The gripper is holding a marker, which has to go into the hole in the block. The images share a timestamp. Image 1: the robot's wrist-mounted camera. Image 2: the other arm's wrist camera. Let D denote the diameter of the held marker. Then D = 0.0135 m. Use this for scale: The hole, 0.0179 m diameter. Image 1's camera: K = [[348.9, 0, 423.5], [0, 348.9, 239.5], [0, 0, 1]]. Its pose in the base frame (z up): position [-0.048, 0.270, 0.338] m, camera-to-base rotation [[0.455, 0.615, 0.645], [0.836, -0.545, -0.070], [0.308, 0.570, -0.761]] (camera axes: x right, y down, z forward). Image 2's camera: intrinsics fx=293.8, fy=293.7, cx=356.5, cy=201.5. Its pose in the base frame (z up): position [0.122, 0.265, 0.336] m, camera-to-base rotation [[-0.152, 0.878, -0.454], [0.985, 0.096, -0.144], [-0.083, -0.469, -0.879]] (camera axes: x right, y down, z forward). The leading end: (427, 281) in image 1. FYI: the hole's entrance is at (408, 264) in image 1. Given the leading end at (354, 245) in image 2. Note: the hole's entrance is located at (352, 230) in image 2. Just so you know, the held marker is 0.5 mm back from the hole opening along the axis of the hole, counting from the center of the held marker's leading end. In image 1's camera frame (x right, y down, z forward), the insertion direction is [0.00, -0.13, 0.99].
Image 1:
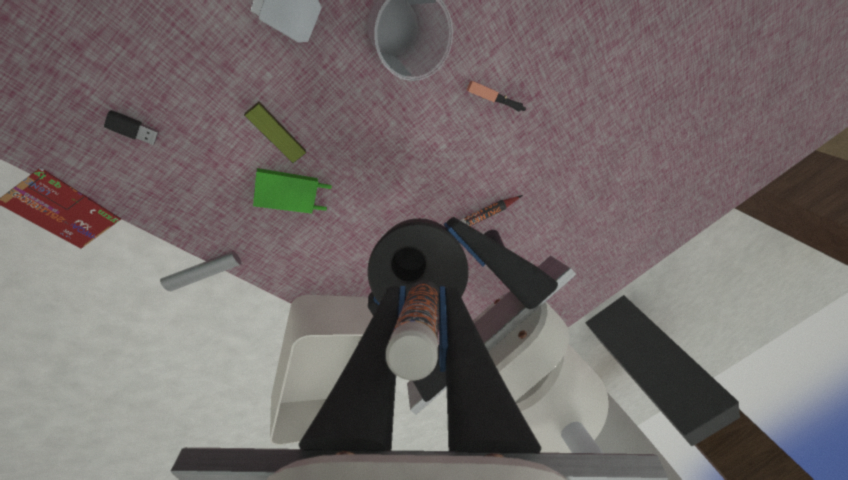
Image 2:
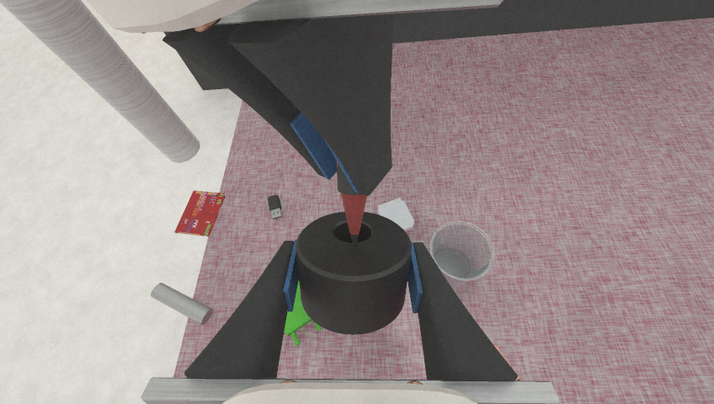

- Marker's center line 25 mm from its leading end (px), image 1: (424, 293)
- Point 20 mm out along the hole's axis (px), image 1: (406, 273)
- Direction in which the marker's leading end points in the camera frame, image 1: [0.05, -0.10, 0.99]
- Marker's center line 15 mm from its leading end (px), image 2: (354, 215)
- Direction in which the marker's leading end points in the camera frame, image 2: [0.00, 0.91, 0.42]
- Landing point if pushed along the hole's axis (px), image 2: (354, 246)
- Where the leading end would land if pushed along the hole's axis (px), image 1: (427, 281)

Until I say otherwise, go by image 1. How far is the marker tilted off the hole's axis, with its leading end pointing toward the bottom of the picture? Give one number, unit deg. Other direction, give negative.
+2

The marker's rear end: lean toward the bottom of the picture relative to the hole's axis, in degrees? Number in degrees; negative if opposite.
-2

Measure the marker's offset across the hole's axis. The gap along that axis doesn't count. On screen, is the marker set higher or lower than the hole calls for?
lower

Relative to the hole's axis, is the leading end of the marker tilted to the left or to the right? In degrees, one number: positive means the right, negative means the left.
+3

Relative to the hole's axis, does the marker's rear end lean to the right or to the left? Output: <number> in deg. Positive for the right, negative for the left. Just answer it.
-3

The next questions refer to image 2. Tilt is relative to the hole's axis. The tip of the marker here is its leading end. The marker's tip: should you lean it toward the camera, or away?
away

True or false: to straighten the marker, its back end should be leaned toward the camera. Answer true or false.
true
